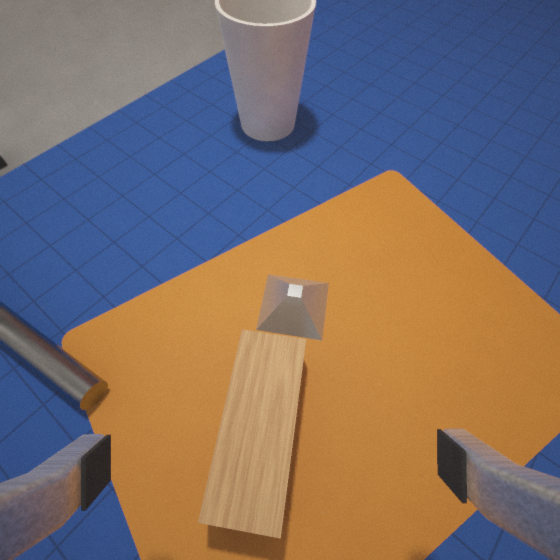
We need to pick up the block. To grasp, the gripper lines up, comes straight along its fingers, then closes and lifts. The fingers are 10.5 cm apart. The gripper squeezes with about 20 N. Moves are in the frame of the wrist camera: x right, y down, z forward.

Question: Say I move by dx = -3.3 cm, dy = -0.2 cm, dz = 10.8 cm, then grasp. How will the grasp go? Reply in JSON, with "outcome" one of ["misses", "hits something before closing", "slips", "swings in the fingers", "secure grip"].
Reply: {"outcome": "secure grip"}

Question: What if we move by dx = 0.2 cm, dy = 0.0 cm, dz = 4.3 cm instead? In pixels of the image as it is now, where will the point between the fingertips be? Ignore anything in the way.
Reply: (281, 407)

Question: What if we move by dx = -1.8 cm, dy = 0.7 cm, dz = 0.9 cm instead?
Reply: (222, 461)

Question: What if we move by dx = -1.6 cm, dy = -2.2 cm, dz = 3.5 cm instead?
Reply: (237, 362)

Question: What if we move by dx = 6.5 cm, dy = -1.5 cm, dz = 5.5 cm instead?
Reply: (414, 366)

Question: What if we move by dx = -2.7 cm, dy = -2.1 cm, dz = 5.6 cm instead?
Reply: (220, 354)

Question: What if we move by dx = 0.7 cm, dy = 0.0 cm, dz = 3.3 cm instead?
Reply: (293, 416)

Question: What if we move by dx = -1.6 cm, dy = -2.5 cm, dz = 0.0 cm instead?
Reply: (224, 376)

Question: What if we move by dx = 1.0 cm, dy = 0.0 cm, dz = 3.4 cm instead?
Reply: (299, 415)
